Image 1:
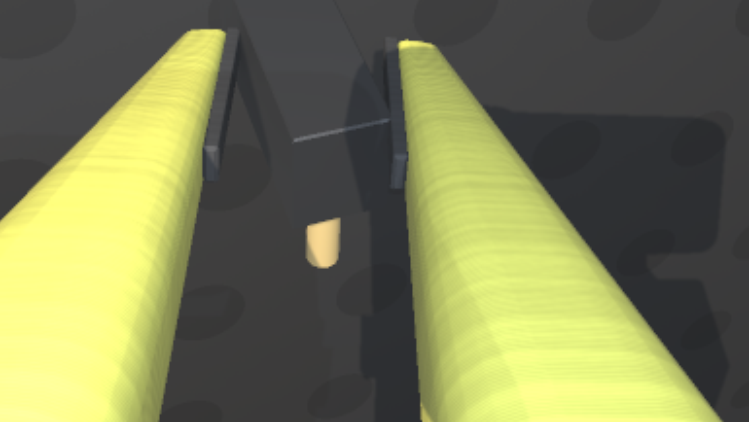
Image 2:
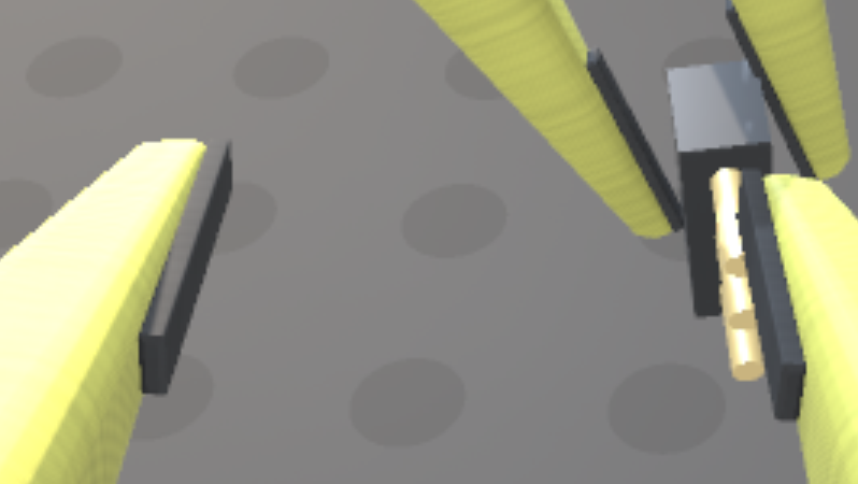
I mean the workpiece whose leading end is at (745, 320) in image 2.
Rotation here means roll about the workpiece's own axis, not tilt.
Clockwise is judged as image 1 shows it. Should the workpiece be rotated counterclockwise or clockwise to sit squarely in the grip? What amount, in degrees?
clockwise, 19°
